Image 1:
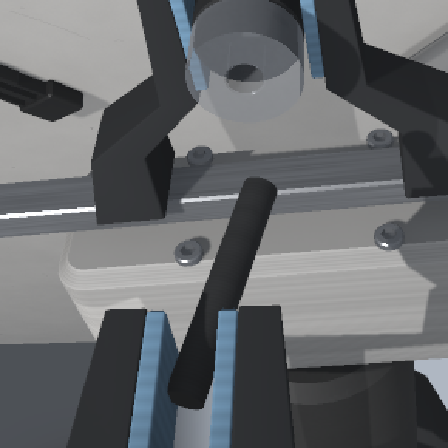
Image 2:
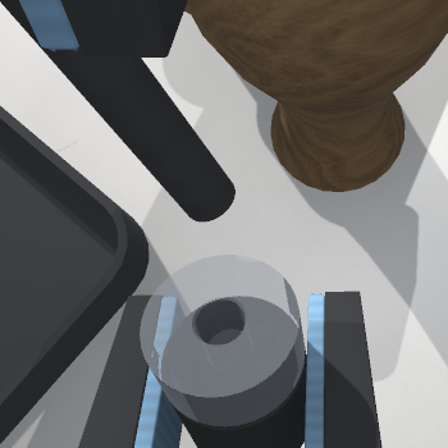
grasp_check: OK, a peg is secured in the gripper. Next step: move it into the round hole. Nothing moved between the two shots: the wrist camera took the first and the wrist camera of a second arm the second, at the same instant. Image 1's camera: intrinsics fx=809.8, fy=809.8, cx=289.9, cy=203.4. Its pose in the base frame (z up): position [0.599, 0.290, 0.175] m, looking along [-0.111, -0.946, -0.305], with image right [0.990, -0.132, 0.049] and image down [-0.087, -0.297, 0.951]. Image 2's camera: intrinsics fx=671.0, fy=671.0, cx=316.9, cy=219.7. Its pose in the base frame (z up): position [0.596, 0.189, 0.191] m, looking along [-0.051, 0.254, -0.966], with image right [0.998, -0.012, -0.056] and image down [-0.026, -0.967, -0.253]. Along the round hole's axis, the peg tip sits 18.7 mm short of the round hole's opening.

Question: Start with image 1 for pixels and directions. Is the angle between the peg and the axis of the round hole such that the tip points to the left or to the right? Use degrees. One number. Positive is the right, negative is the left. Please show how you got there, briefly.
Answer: Tip at (260, 187)
20 mm back along its center line: (204, 342)
If it were straight, that would be at (254, 340)
The difference has a component of 50.4 px to the left
At about 10.04 px/mm, that's 50.4 / 10.04 = 5.0 mm
Its rear end leans asin(5.0 / 20) = 14° that way, so its tip points to the right
Answer: 14

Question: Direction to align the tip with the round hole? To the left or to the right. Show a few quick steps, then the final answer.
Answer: Tip at (260, 187), round hole at (245, 80)
Gap along the axis ≈ 18.7 mm
Pushed straight in, it lands at (264, 78)
Its miss has a component of 19.5 px to the right
Scale that way ≈ 7.73 px/mm
Offset = 19.5 / 7.73 = 2.5 mm
Answer: Left

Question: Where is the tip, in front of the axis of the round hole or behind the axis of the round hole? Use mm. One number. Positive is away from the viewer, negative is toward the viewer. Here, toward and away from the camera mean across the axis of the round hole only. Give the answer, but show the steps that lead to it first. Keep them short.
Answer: Image 1: tip at (260, 187), round hole at (245, 80)
Image 2: tip at (210, 198), round hole at (219, 320)
Let g be the gap along the axis, d the offset away from image 1's camera, and s the offset to the right in image 1
s ≈ 2.5 mm
In image 1 it looks 12.1 mm out along the axis: 0.66 g + 0.75 d - 0.01 s = 12.1
In image 2 it looks 8.6 mm out along the axis: 0.51 g - 0.71 d - 0.49 s = 8.6
Solving: g = 18.8 mm, d = -0.4 mm
Answer: -0.4

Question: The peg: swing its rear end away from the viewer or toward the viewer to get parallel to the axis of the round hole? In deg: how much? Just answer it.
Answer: 6° toward
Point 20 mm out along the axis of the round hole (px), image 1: (237, 197)
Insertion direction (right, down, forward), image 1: [0.00, -0.77, 0.64]
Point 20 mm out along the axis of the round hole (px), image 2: (172, 187)
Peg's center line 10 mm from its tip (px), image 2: (138, 109)
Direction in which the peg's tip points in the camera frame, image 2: [0.32, 0.53, 0.78]
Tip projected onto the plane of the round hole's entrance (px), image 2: (246, 321)
